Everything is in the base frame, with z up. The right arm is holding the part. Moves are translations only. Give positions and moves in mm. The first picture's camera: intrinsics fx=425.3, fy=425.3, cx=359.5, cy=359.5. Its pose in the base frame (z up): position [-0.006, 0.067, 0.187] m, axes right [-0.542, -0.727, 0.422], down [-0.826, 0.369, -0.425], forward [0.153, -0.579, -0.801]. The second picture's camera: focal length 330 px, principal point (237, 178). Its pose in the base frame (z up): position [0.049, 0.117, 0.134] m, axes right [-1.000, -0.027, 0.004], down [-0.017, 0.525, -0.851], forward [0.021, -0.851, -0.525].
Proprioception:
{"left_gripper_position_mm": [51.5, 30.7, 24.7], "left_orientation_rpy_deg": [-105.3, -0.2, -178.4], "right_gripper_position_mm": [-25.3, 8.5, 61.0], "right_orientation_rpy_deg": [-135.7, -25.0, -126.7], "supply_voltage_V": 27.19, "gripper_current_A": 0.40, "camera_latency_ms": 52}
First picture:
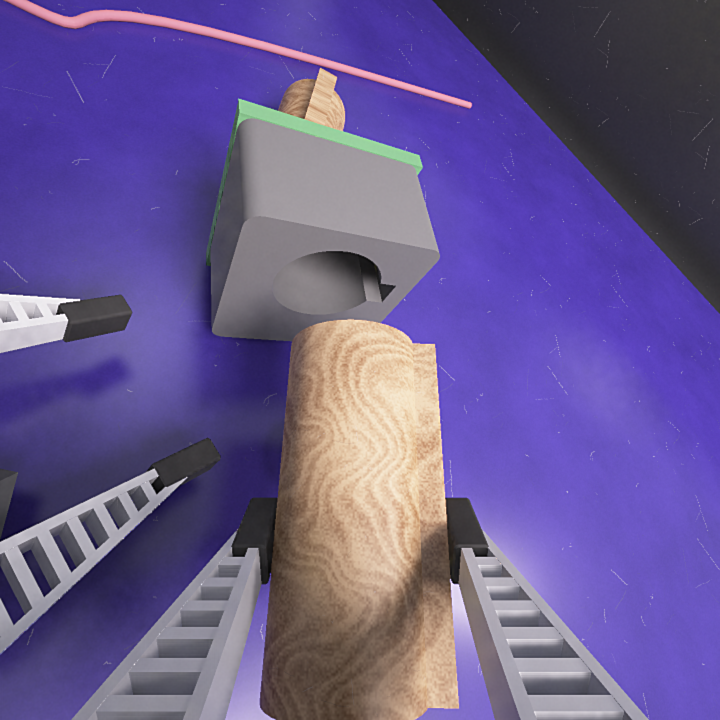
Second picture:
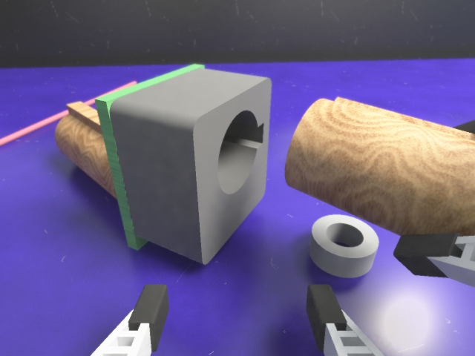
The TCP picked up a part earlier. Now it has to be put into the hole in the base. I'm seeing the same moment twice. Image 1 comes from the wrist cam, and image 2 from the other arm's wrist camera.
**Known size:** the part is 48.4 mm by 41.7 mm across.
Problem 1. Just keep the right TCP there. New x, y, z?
[-25.3, 8.5, 61.0]
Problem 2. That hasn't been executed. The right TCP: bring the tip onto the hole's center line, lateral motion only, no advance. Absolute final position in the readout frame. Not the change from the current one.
[-25.6, 7.8, 47.5]
